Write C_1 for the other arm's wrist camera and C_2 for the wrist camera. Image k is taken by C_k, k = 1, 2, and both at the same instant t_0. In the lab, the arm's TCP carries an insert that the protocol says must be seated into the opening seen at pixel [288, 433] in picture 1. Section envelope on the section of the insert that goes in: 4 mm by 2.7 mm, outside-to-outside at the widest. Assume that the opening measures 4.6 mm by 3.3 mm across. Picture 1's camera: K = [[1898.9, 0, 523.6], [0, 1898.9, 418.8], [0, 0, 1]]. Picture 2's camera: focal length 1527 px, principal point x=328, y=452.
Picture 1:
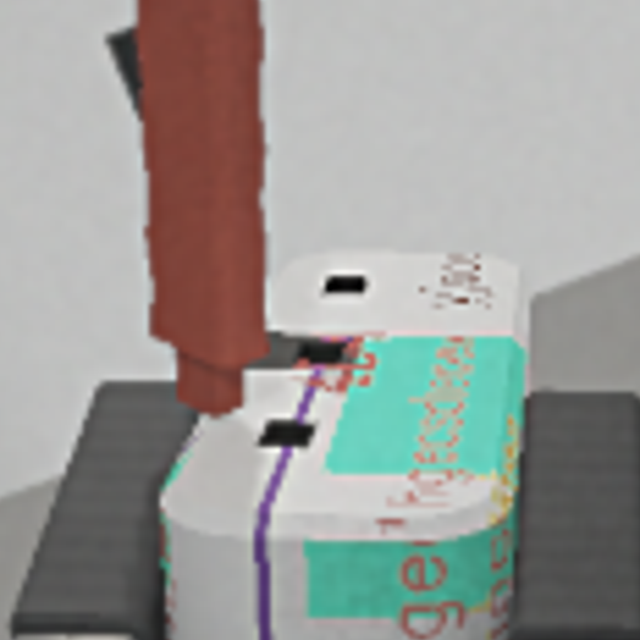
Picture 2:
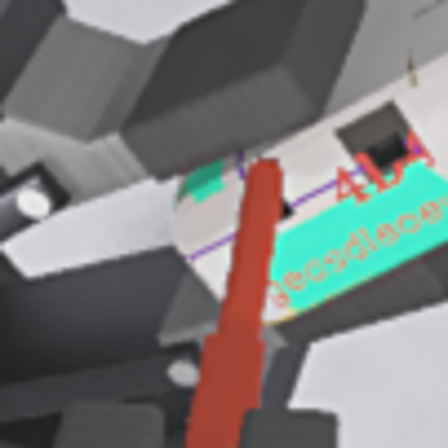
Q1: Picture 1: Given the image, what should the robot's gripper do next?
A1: Swing the insert's tail end 4° away from the camera, pivoting on its tip. Twist it 51° clockwise, as seen from its tail end. Shift the insert 5.2 mm right and 4.1 mm toward the camera. Then guide it straight in.
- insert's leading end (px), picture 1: x=210, y=404
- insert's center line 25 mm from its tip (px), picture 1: x=200, y=50
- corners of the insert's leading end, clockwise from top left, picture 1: x=176, y=401, x=206, y=389, x=245, y=407, x=215, y=419
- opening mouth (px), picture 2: x=272, y=212
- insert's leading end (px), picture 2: x=267, y=170
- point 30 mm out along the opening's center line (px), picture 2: x=258, y=358
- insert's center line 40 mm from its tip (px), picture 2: x=229, y=392
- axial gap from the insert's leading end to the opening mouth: 0.8 mm
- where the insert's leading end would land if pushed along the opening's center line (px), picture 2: x=267, y=167
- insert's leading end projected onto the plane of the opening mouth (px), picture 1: x=211, y=415
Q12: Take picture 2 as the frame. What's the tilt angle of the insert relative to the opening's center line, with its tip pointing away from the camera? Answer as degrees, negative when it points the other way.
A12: -4
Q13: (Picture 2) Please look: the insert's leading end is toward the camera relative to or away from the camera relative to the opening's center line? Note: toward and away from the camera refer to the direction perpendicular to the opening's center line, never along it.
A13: toward
